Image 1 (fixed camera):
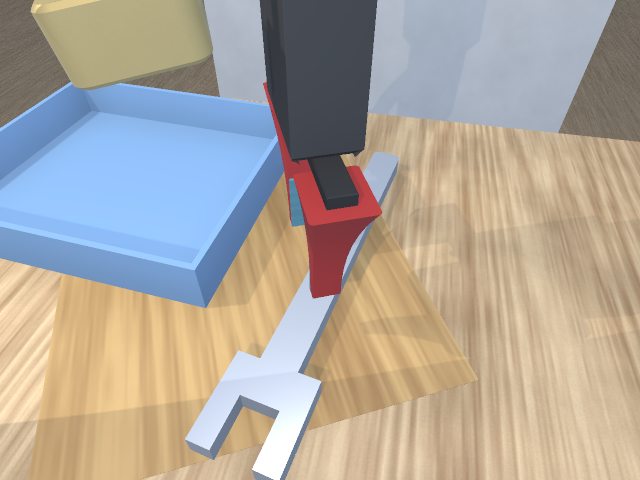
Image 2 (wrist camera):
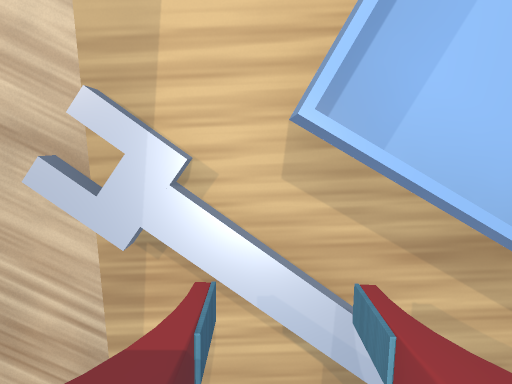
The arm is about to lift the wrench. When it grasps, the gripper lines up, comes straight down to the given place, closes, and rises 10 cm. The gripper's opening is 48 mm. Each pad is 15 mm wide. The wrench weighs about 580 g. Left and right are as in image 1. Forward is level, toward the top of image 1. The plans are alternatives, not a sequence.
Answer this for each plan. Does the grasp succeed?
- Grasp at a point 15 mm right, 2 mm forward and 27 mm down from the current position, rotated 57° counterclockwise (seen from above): Yes
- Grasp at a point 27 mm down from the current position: No
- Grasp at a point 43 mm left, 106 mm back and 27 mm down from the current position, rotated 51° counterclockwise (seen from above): No
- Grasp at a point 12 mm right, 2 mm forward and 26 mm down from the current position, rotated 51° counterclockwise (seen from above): Yes
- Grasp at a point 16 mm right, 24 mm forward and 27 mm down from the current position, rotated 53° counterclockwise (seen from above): Yes
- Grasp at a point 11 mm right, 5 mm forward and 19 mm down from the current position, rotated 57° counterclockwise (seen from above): No
